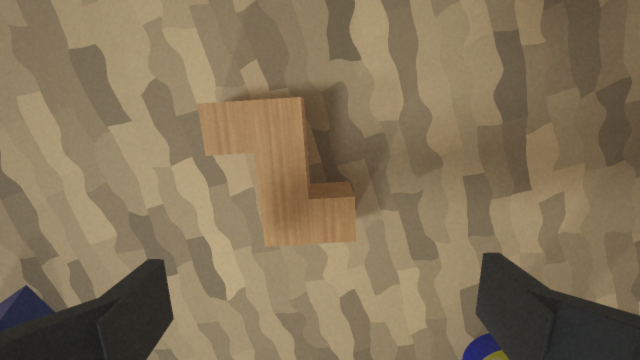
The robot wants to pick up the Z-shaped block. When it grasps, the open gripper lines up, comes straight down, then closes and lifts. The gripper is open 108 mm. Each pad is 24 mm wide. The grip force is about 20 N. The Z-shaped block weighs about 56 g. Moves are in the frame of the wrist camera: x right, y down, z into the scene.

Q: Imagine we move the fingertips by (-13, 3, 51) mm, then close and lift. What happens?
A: The fingers miss it, and close on air.

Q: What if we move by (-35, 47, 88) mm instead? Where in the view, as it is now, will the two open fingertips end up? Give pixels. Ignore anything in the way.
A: (185, 312) and (352, 309)

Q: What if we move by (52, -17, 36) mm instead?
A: (318, 224) and (549, 220)
